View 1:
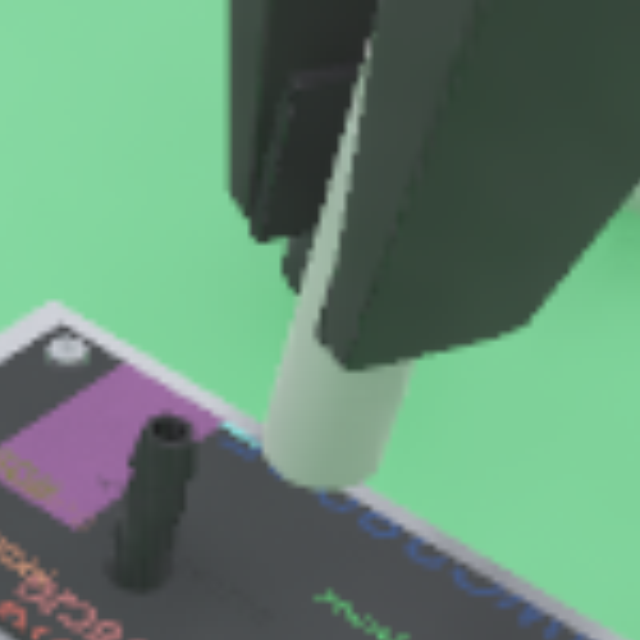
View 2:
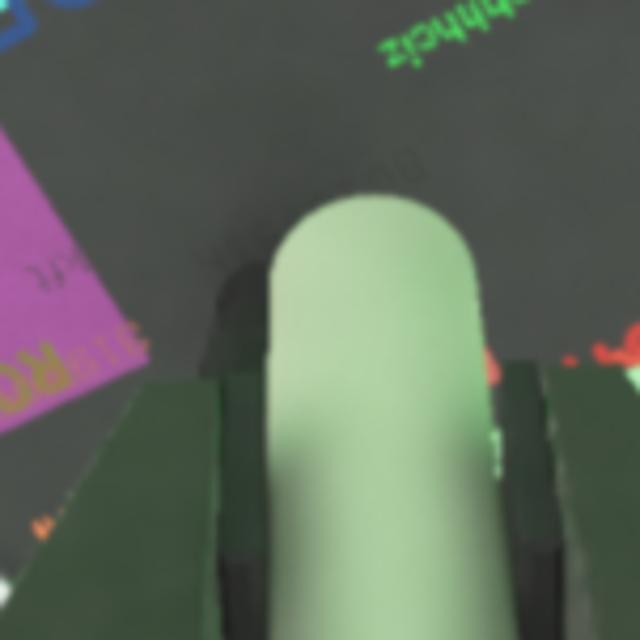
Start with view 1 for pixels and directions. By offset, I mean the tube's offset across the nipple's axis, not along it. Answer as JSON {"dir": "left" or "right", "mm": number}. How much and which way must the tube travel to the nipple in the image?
{"dir": "left", "mm": 16}
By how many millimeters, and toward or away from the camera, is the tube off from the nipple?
1 mm toward the camera.
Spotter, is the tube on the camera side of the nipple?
Yes
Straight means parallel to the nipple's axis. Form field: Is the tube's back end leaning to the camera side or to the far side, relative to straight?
The back end leans 6° to the camera side.
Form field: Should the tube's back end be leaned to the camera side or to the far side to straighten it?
The back end should be leaned 6° to the far side.
